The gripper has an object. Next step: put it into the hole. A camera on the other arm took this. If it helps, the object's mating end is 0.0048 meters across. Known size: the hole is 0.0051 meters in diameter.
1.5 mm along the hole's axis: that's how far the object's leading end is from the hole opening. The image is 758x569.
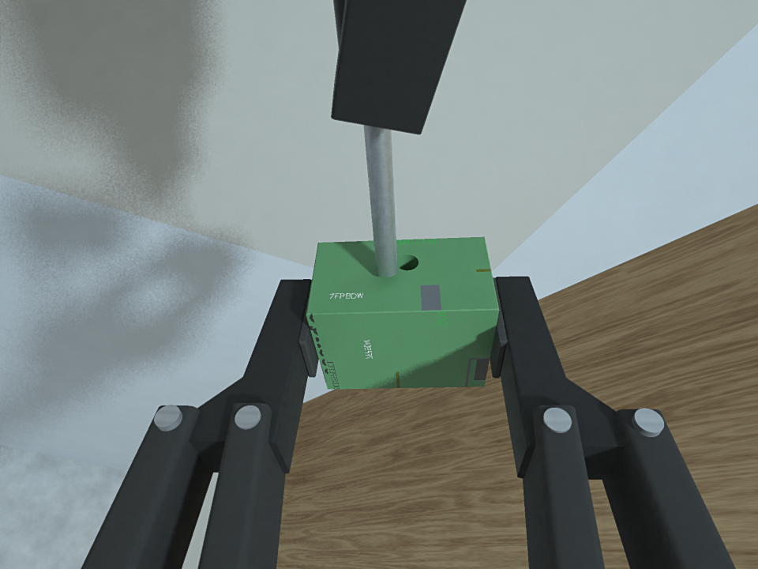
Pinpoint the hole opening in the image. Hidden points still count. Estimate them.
(407,262)

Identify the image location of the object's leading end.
(387,270)

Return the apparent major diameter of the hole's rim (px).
22

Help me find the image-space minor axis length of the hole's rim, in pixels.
16

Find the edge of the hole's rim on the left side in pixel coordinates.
(396,263)

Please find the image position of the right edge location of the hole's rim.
(418,261)

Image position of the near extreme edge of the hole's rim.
(408,270)

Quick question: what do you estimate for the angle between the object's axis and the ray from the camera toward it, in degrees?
50

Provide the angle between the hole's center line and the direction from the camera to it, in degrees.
45

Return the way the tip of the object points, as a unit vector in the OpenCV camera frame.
[0.06, 0.74, 0.67]

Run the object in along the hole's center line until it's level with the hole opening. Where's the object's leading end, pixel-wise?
(387,274)

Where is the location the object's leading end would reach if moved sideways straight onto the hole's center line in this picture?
(407,257)

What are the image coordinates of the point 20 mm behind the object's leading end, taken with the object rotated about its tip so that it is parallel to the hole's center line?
(381,196)

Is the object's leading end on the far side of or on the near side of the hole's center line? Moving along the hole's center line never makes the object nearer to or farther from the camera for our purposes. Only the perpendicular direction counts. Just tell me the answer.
near side

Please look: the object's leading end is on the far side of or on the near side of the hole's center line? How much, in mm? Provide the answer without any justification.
3.6 mm to the near side

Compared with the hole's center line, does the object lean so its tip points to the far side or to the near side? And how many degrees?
5° to the near side

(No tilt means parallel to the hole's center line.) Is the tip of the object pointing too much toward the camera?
Yes
